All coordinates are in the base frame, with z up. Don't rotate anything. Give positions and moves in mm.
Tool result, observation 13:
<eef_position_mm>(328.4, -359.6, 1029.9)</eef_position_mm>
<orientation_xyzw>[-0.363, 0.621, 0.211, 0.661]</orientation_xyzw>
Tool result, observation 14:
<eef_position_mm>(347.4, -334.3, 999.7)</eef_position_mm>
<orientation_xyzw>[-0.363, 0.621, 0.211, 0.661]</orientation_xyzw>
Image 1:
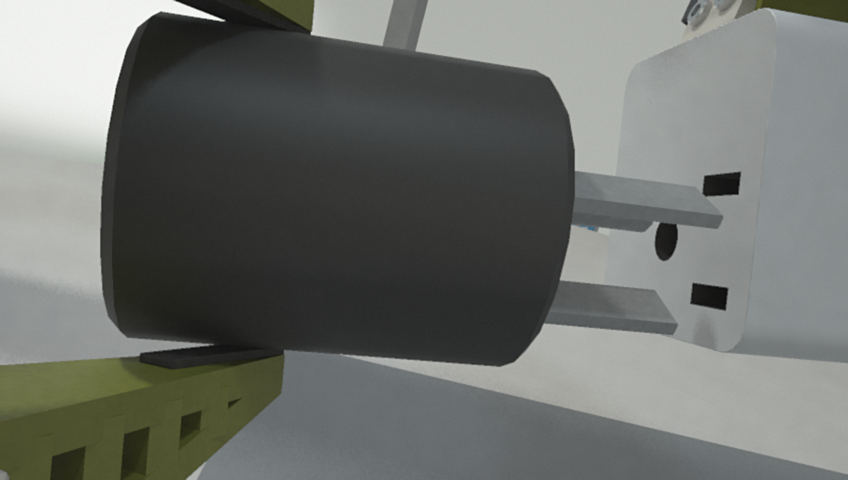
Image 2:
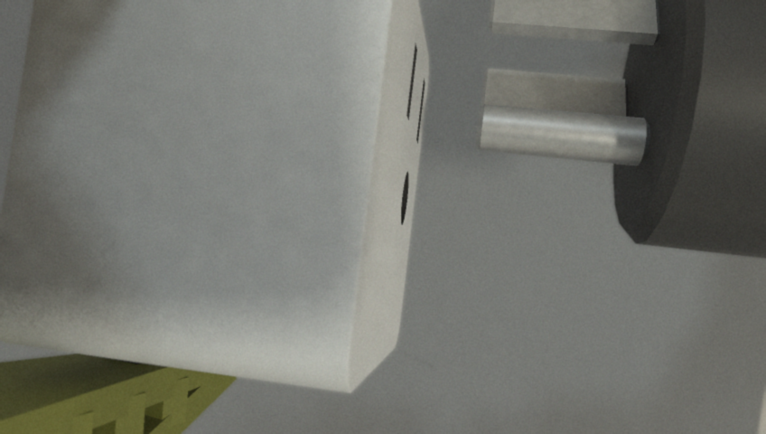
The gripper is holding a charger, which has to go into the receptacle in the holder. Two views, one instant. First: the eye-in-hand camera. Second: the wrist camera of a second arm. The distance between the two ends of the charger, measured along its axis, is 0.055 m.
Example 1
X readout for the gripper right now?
347.4
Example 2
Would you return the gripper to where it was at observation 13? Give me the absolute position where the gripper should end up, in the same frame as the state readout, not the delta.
(328.4, -359.6, 1029.9)
